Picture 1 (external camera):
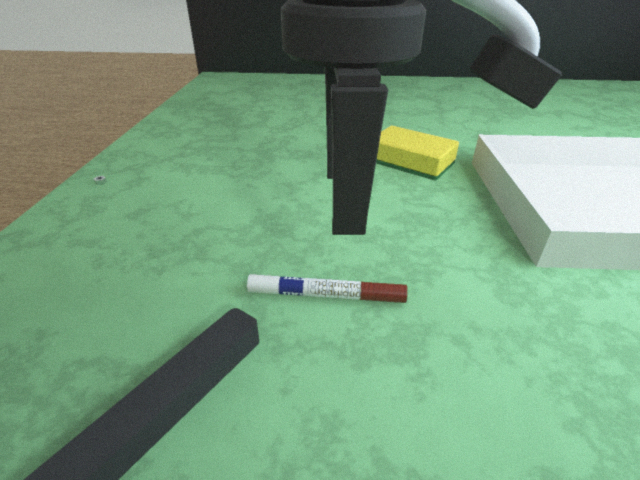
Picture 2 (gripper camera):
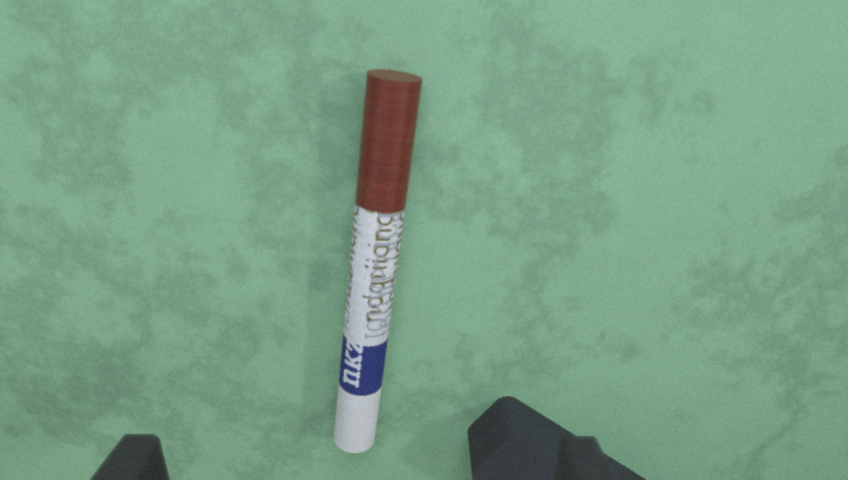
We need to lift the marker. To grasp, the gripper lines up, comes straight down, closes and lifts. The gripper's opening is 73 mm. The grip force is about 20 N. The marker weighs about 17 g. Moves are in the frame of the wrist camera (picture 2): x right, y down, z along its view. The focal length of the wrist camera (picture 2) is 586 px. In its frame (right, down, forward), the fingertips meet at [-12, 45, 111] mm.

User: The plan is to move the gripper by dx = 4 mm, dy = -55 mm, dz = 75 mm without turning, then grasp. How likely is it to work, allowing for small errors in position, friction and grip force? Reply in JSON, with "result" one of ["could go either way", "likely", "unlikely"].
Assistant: {"result": "could go either way"}
